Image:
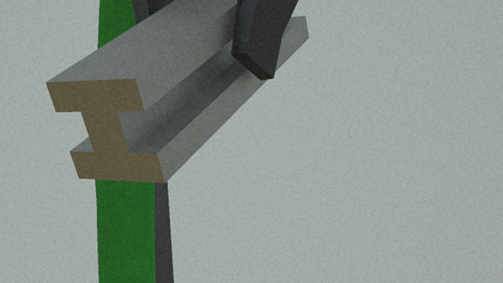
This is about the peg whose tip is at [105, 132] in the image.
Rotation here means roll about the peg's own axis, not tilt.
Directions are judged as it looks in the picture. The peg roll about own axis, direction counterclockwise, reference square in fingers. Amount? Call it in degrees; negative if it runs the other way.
-6
